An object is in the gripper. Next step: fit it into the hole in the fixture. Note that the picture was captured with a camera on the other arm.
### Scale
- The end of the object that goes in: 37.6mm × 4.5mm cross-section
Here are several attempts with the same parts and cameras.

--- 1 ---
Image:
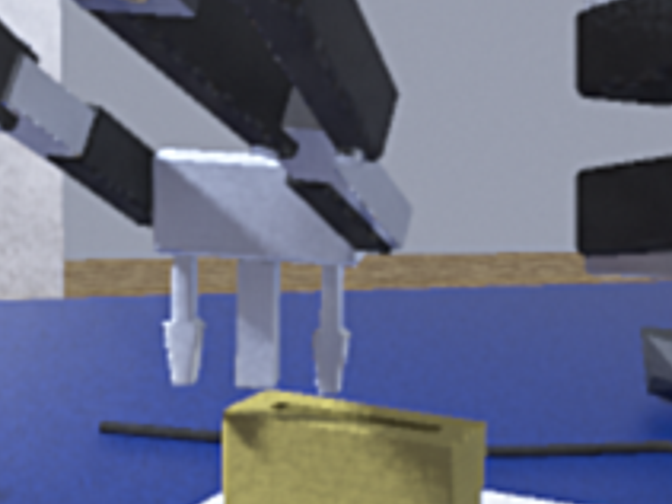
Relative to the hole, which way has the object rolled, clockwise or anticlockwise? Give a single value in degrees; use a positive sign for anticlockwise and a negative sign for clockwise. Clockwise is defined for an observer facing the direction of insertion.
+15
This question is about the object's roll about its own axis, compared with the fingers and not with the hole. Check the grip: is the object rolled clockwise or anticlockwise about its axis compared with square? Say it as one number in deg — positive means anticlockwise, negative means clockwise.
+16
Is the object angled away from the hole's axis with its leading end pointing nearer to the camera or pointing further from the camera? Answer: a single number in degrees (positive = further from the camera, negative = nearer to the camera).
0
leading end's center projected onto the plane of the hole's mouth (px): [256, 417]
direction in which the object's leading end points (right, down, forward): [-0.06, 0.98, 0.20]
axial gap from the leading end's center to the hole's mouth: 6.6 mm

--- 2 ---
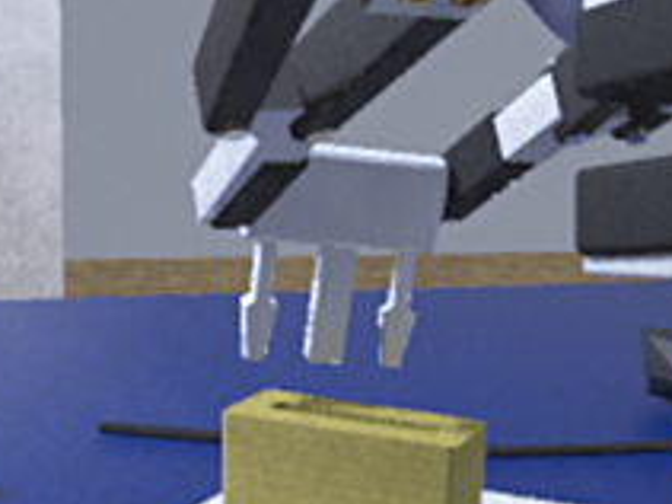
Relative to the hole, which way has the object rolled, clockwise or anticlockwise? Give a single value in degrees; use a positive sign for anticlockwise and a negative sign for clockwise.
+37
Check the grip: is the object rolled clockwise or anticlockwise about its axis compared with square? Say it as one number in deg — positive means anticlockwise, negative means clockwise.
-15
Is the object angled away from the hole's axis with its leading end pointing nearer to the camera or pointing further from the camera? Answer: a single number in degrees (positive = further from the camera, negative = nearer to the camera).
+8
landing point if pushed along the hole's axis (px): [321, 397]
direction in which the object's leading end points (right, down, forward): [-0.19, 0.93, 0.30]
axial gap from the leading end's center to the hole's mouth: 8.7 mm

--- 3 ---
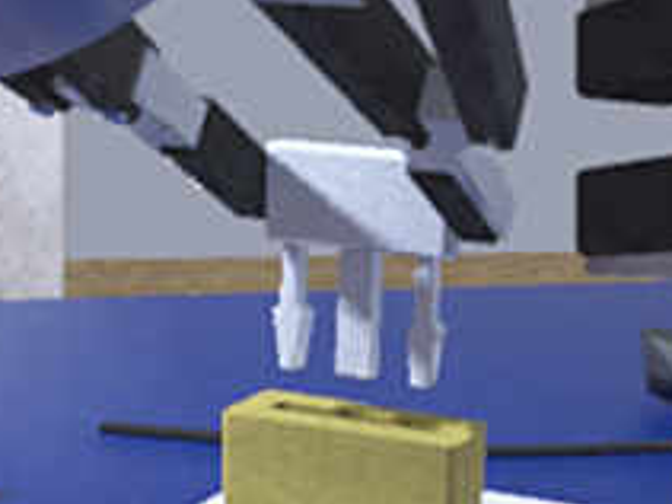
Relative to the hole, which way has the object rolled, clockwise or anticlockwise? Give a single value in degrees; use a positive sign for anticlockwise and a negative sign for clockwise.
0
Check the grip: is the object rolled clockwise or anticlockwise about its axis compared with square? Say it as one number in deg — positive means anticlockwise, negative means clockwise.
0
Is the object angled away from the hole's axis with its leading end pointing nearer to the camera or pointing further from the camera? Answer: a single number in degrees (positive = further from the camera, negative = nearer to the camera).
0
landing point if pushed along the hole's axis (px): [355, 417]
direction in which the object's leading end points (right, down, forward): [-0.06, 0.98, 0.20]
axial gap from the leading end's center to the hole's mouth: 9.2 mm

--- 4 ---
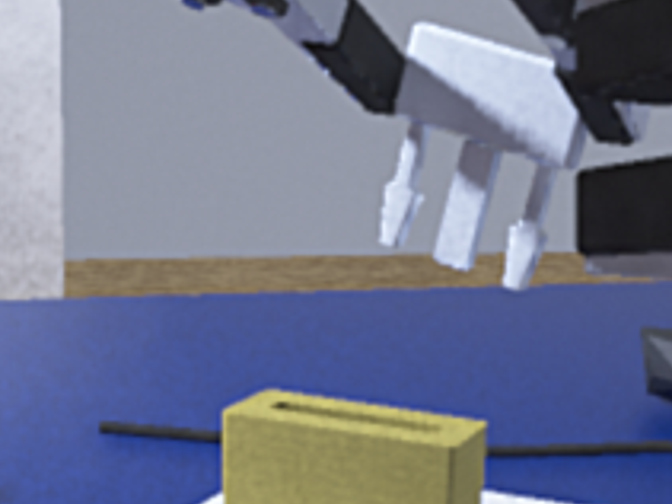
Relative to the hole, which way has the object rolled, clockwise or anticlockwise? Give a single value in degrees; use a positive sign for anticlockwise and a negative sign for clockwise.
-3
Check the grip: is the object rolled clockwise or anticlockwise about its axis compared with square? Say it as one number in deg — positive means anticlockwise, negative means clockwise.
0
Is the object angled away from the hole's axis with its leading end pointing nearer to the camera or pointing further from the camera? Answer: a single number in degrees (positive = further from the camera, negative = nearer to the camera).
+3
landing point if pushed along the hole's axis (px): [446, 407]
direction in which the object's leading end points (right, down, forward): [-0.26, 0.94, 0.22]
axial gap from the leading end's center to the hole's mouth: 31.9 mm

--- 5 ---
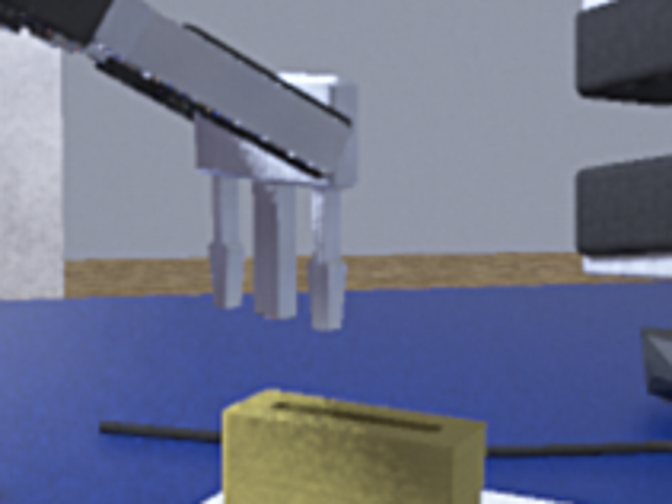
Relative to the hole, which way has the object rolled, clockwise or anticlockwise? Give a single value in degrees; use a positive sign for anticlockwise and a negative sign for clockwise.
-21
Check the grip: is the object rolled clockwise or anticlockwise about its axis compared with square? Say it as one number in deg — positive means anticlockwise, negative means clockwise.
+22
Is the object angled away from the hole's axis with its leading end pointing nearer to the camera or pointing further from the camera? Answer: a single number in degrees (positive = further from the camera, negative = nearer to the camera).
-1
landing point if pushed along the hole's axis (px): [273, 429]
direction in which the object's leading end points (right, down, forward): [-0.03, 0.98, 0.19]
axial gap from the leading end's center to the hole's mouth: 23.4 mm

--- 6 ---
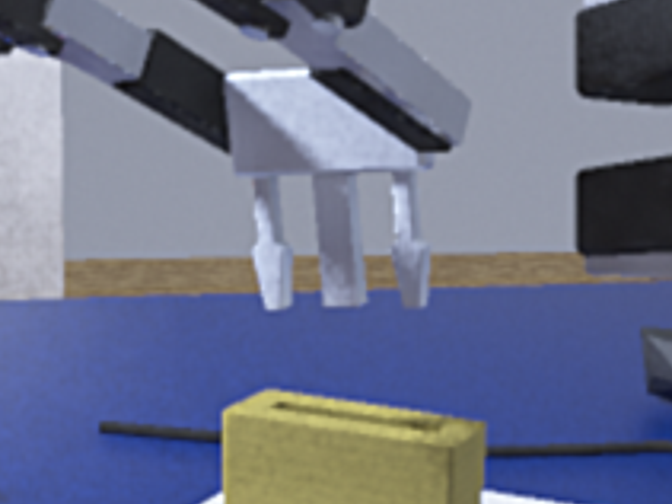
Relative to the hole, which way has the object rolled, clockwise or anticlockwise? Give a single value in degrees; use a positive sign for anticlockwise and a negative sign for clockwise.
+2
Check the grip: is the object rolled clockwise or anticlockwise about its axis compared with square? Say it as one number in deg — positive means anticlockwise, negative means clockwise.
+17
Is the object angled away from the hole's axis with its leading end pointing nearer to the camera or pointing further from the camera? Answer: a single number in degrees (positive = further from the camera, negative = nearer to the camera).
-2
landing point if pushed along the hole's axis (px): [342, 426]
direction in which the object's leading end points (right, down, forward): [0.06, 0.98, 0.19]
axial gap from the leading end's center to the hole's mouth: 25.3 mm

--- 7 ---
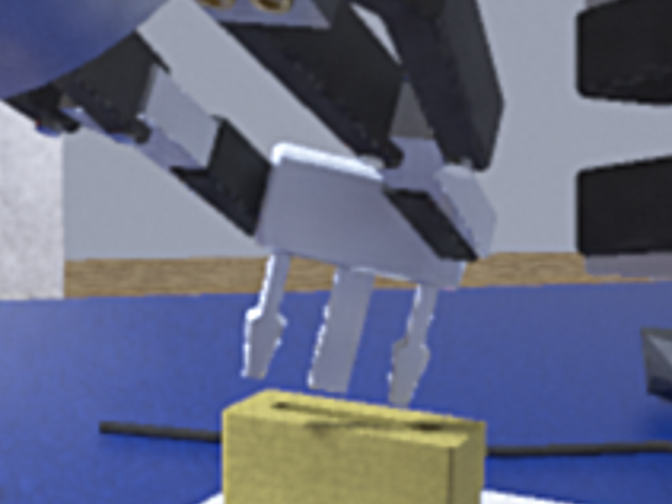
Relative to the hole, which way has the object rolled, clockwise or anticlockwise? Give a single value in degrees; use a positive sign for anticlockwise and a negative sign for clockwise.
+28
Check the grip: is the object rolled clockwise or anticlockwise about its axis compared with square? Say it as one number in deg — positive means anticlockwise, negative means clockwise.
+28
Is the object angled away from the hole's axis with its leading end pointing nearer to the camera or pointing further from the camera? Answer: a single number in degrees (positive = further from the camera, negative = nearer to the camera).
+6
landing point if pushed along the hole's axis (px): [325, 421]
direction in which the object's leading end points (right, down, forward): [-0.28, 0.93, 0.26]
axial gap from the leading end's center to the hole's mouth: 7.2 mm

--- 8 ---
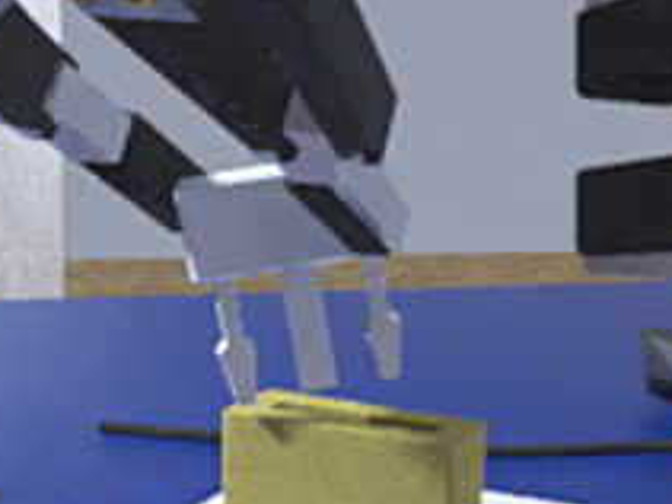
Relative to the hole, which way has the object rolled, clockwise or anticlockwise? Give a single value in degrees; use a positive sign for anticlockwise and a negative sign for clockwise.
+30
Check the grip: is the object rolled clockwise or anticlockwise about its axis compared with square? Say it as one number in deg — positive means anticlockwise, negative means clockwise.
+31
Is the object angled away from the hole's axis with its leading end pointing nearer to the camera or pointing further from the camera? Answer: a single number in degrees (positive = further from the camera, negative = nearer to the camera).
+4
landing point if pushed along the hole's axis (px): [318, 416]
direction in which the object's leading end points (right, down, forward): [0.11, 0.95, 0.30]
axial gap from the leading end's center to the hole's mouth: 6.2 mm
